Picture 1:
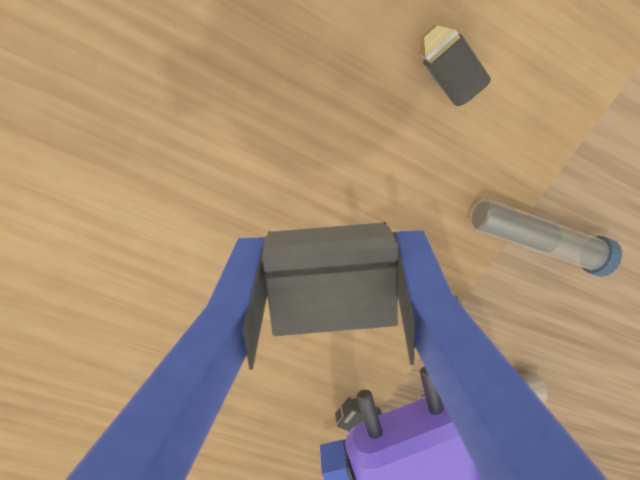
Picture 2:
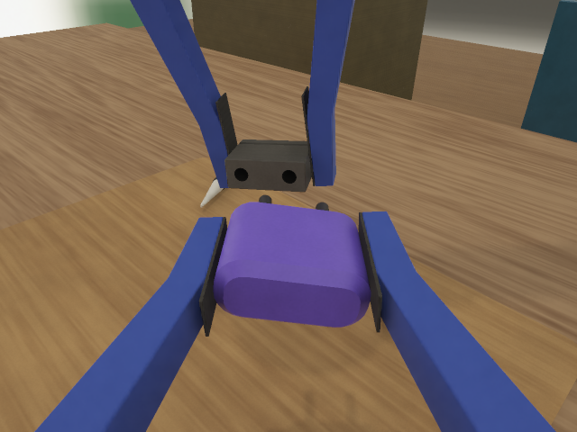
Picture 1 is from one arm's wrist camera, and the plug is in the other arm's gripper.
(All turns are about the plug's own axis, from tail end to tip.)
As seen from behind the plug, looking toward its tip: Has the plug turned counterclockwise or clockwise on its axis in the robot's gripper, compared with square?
Clockwise
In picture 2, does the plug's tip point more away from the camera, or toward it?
Away
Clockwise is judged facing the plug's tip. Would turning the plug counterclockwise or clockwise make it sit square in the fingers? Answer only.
Clockwise
